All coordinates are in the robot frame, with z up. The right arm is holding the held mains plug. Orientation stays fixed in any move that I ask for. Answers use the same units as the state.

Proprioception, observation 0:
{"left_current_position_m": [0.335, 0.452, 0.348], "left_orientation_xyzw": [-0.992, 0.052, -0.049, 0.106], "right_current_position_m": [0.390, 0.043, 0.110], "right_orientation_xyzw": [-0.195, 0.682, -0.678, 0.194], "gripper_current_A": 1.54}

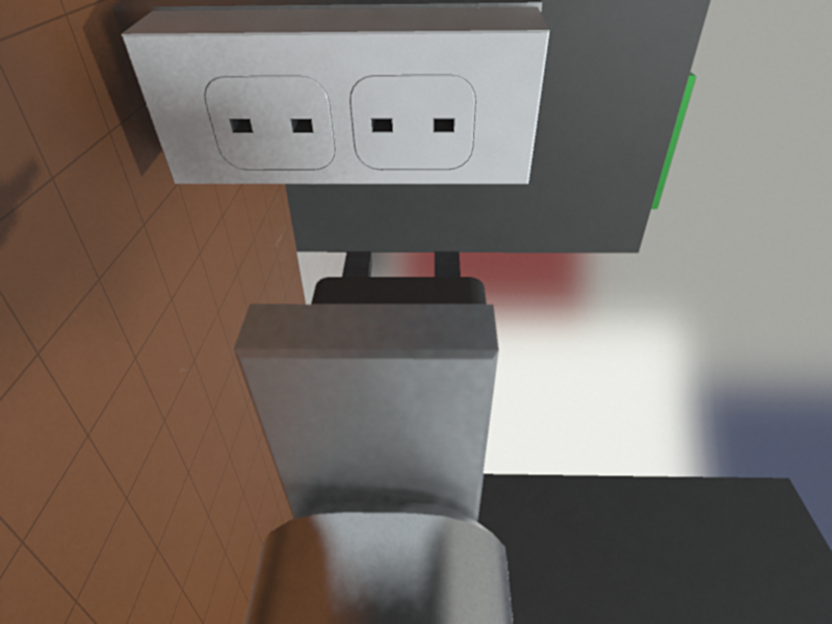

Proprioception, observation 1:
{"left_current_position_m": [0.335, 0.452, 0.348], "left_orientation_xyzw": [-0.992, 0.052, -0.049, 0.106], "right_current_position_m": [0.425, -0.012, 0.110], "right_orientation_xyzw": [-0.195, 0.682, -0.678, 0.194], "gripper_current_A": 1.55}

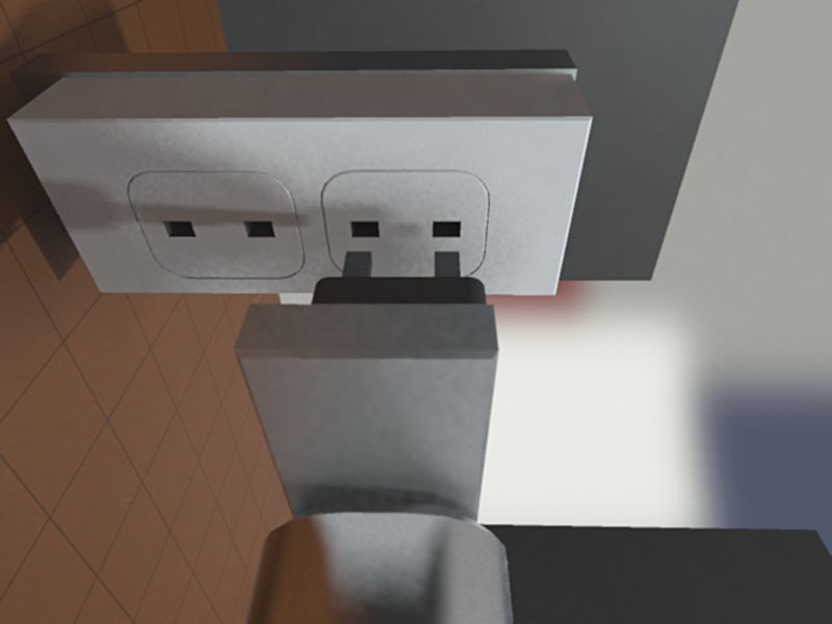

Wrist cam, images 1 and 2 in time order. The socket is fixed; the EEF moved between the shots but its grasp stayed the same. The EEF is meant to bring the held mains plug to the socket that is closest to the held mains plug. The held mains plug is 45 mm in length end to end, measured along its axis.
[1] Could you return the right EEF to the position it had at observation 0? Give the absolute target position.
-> [0.390, 0.043, 0.110]
